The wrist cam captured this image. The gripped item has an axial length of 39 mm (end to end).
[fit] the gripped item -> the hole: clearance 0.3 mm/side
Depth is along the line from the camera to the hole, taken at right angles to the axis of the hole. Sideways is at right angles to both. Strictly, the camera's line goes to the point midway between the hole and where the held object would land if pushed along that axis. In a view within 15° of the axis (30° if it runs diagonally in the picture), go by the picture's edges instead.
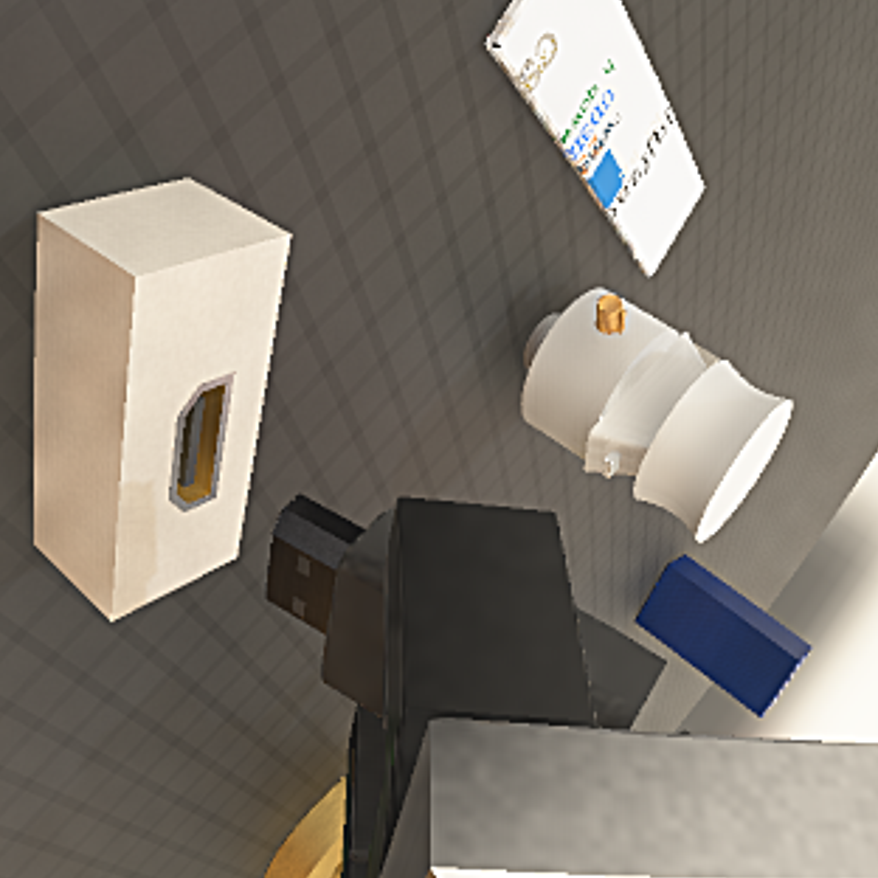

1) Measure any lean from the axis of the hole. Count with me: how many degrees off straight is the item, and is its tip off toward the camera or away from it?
6.8 degrees, toward the camera.

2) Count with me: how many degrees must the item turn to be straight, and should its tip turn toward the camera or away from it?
6.8 degrees, away from the camera.

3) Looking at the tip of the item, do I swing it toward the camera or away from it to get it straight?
Away

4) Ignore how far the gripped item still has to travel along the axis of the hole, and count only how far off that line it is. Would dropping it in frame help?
No

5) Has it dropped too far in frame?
Yes

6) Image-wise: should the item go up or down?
Up

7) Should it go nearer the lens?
Yes

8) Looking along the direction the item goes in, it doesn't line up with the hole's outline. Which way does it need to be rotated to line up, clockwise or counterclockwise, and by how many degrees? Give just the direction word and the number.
clockwise 6.9

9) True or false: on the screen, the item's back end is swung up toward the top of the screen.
True
